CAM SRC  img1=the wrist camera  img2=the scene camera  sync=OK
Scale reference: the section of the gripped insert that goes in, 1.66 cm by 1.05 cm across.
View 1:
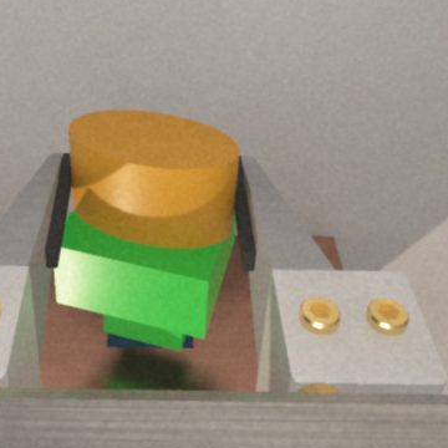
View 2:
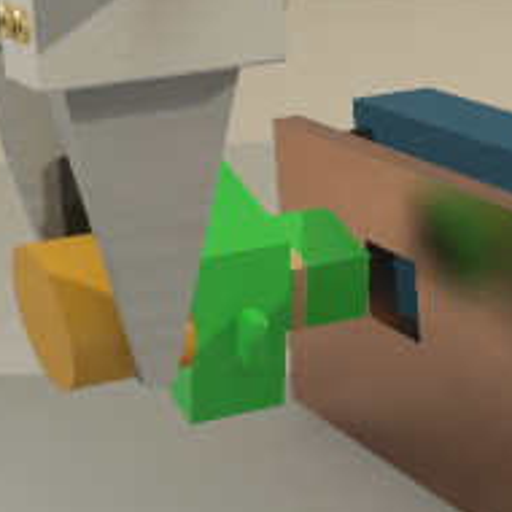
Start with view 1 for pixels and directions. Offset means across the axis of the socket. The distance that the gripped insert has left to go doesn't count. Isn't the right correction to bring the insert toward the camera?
No

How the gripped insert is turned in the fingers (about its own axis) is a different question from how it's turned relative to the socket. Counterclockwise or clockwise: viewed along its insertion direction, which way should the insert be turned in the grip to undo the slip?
It should be turned counterclockwise in the grip.

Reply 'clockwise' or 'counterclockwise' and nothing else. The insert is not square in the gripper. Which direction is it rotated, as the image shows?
clockwise

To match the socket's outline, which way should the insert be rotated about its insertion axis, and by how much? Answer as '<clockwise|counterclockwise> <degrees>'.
counterclockwise 17
